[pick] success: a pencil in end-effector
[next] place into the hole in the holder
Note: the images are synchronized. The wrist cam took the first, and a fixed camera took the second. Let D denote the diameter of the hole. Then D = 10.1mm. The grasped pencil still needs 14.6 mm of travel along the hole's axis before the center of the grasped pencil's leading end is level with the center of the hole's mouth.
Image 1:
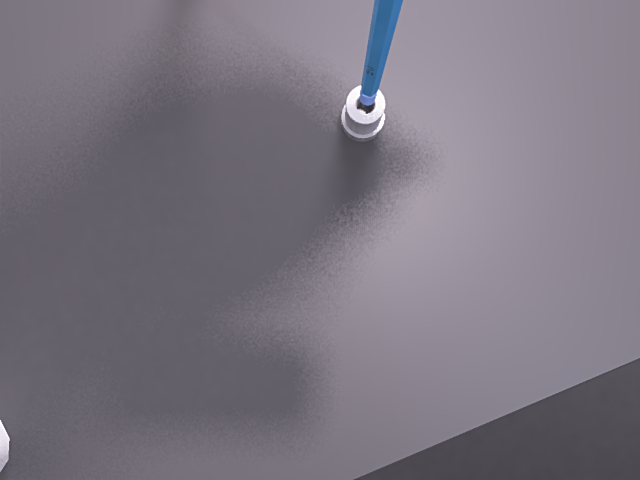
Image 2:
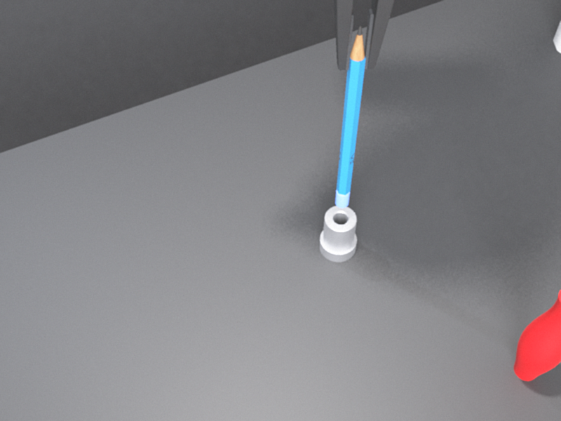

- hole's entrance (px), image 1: x=365, y=104
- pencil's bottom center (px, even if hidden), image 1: x=367, y=97
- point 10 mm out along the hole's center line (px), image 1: x=366, y=98
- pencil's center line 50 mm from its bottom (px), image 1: x=376, y=58
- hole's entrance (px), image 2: x=340, y=218
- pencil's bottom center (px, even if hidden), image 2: x=341, y=203
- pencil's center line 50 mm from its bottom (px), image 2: x=347, y=151
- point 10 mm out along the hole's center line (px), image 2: x=341, y=208
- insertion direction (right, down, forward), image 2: [0.01, 0.61, 0.80]
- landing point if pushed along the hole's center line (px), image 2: x=340, y=217
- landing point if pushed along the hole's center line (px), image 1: x=365, y=105

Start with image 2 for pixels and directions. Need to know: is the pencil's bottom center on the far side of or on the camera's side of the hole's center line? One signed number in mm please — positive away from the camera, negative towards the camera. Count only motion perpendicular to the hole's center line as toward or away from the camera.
1
